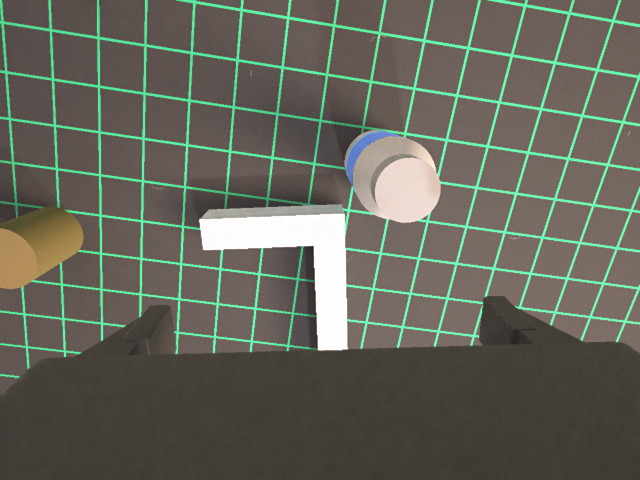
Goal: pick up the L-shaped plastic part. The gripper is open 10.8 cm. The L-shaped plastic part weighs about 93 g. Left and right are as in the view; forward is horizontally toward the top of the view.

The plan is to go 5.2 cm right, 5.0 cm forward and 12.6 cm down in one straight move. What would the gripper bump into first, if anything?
The bottle
